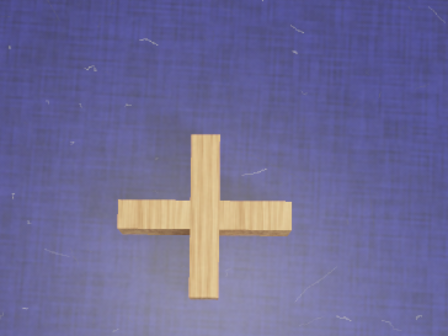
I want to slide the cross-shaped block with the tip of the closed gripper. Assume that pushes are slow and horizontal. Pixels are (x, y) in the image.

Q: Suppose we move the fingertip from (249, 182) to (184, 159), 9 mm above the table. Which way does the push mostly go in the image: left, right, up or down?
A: left

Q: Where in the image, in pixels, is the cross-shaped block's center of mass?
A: (204, 218)

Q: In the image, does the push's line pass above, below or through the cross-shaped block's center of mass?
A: Above it

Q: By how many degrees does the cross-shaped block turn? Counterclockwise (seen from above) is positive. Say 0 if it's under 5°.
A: 32
